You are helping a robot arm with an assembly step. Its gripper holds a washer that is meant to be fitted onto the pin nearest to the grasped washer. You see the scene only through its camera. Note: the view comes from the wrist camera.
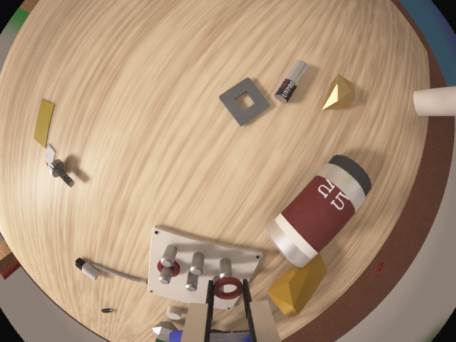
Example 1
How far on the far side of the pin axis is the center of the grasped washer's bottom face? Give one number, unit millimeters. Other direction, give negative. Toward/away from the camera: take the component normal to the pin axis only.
0.9
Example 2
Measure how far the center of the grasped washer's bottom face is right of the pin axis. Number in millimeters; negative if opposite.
1.1
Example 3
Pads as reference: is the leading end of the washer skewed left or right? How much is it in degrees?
Hard to tell from this view: somewhere between 36 degrees left and 3 degrees right. I'd look again from closer, or from another side.
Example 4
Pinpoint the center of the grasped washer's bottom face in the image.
(227, 286)
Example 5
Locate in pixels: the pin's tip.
(226, 277)
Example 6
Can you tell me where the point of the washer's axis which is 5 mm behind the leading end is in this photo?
(228, 290)
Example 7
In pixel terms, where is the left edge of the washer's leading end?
(213, 287)
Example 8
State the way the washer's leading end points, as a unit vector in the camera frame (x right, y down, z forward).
[-0.09, -0.08, 0.99]
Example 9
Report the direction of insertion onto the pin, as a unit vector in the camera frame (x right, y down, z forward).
[-0.06, -0.18, 0.98]
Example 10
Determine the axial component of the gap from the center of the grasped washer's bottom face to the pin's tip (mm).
11.6
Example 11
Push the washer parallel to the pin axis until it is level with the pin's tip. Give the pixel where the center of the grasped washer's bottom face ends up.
(227, 278)
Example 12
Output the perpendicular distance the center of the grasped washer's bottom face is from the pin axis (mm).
1.4
